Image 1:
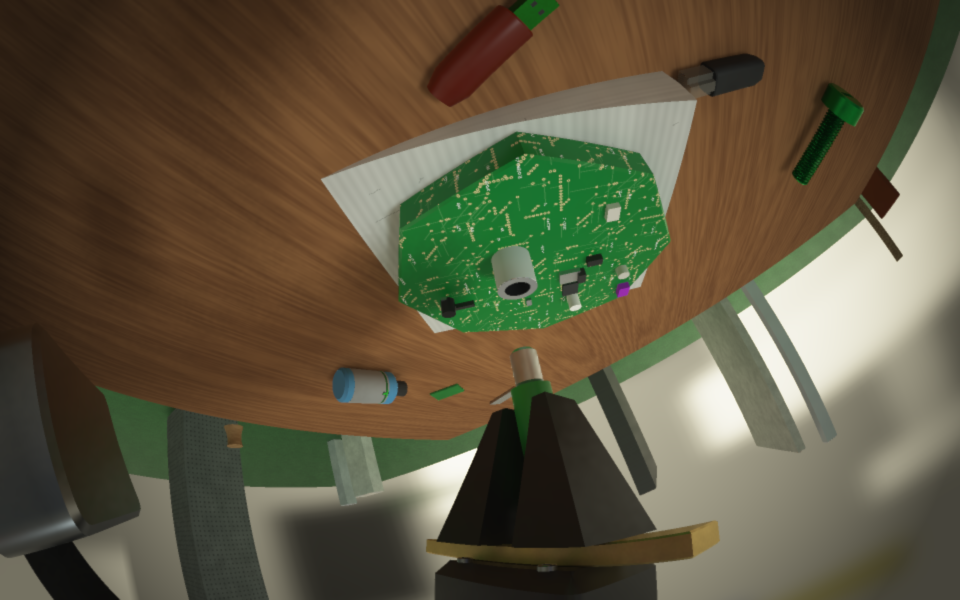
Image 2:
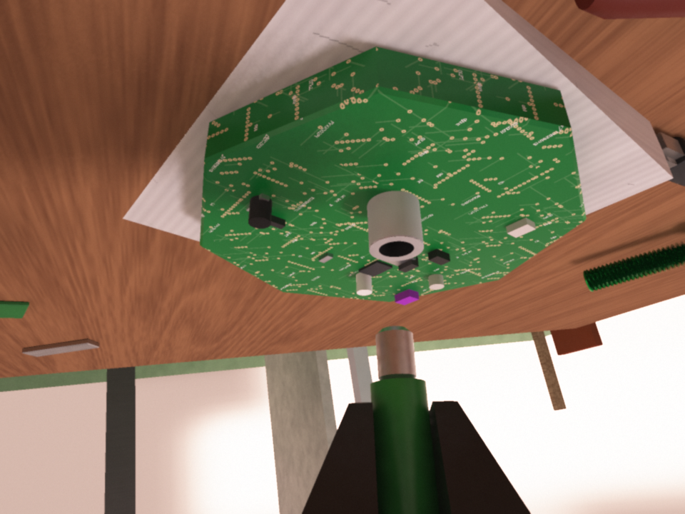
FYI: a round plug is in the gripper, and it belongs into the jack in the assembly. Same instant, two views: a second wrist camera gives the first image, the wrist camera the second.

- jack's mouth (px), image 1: (517, 289)
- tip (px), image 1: (522, 350)
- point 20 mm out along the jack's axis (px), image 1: (528, 335)
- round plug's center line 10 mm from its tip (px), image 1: (528, 376)
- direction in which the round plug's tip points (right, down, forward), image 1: [-0.17, -0.85, 0.50]
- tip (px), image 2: (393, 329)
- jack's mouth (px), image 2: (396, 249)
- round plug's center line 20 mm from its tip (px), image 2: (399, 408)
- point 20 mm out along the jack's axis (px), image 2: (401, 314)
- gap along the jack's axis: 25 mm
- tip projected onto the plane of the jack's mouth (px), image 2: (387, 246)
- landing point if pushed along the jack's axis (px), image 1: (509, 291)
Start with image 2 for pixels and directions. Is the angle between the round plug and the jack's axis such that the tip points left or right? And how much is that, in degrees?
1 degree left
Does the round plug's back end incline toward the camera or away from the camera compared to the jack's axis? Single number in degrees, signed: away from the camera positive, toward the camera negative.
1
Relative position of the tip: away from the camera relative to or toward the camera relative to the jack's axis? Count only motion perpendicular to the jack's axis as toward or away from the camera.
toward
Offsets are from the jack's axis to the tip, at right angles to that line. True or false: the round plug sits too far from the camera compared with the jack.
False
